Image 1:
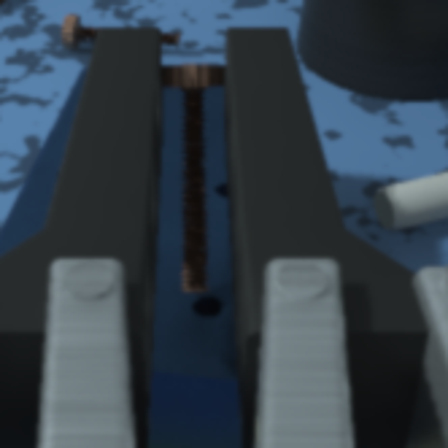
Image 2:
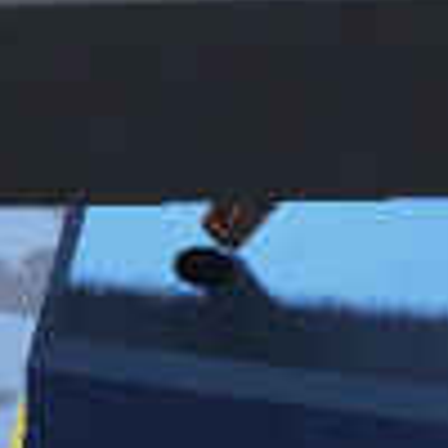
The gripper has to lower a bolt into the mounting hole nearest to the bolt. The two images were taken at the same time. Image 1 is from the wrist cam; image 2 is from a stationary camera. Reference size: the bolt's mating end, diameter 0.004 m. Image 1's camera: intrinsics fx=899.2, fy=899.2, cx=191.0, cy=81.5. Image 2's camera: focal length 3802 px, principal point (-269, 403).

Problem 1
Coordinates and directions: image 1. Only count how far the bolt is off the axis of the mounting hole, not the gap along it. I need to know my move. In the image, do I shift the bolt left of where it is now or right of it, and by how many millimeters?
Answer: Right of it, 1.8 mm
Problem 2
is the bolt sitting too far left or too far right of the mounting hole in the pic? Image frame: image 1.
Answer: too far left
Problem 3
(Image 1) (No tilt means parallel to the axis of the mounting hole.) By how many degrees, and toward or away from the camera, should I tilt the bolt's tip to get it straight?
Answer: 31.2 degrees, away from the camera.
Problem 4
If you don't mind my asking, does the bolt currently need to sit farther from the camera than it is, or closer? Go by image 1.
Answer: closer
